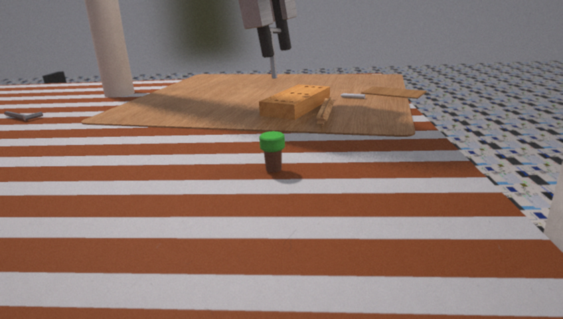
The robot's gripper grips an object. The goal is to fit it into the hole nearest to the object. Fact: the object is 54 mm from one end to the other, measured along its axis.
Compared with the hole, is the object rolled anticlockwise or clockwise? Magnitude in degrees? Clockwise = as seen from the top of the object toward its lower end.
Can't tell exactly from this view: probably between 39.0 deg clockwise and 43.0 deg anticlockwise. A closer look or another angle would help.

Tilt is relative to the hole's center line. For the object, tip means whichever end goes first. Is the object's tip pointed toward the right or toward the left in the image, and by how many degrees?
Toward the right, 3.0°

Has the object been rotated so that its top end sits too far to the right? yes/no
no

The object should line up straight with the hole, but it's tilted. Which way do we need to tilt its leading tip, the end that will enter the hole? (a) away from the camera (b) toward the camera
a

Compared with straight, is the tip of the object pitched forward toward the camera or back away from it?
The tip is pitched forward toward the camera.

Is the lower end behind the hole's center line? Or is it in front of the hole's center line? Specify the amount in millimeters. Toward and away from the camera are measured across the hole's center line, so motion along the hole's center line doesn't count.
Unclear from this view: probably between 15 mm in front and 5 mm behind. A closer look or another angle would help.
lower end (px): (274, 78)
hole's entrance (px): (276, 100)
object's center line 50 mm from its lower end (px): (269, 30)
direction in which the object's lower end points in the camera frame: [0.10, 0.97, 0.21]
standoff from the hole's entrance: 24 mm
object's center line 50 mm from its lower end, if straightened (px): (272, 30)
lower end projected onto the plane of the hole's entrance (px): (275, 100)
